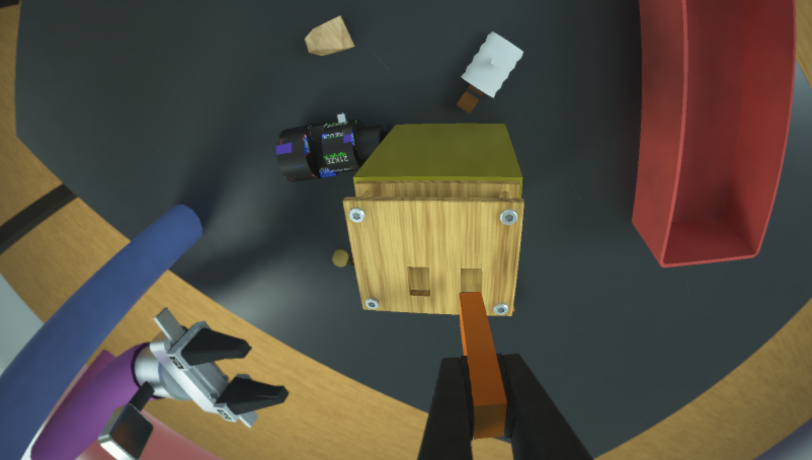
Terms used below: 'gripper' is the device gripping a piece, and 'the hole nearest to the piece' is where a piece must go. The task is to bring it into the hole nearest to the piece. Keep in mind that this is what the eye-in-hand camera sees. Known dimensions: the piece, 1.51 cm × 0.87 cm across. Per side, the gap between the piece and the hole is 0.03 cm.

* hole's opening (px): (471, 283)
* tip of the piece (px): (470, 308)
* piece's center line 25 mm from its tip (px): (477, 348)
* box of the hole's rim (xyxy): [459, 268, 482, 298]
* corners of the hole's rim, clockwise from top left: (460, 268), (482, 268), (481, 298), (459, 297)
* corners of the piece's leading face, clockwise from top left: (458, 293), (481, 291), (481, 322), (460, 324)
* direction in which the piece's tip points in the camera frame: [0.02, -0.37, 0.93]

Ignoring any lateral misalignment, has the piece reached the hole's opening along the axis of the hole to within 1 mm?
no
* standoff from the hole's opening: 11.8 mm
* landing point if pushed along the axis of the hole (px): (471, 289)
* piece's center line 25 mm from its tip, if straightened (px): (468, 356)
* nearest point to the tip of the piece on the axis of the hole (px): (470, 302)

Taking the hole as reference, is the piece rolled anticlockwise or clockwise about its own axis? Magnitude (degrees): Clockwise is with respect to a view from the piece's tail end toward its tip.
anticlockwise, 2 degrees

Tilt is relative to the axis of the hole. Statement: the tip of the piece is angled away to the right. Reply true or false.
false

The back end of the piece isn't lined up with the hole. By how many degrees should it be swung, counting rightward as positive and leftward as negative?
-7°

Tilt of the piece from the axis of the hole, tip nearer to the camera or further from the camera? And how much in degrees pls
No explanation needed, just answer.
further, 9 degrees

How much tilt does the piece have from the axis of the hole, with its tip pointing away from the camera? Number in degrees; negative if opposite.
9

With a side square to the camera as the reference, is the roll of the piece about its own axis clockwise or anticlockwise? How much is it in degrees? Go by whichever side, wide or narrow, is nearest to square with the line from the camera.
clockwise, 8 degrees

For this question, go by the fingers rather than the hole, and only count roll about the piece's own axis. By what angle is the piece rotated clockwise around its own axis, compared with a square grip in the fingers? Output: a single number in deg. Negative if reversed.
-2

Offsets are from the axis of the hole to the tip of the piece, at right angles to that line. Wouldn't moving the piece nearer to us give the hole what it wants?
Yes
